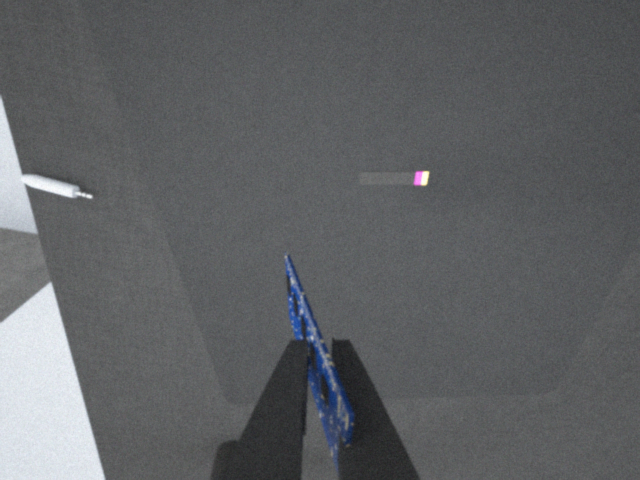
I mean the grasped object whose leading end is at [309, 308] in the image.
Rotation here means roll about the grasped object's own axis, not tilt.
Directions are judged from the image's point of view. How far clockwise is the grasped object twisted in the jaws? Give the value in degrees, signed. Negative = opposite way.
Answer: -17

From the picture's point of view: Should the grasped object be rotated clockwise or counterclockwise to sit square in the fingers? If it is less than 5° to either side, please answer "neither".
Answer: clockwise

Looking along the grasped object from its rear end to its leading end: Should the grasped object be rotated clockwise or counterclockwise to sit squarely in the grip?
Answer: counterclockwise

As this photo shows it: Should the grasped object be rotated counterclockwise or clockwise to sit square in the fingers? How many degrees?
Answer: clockwise, 17°
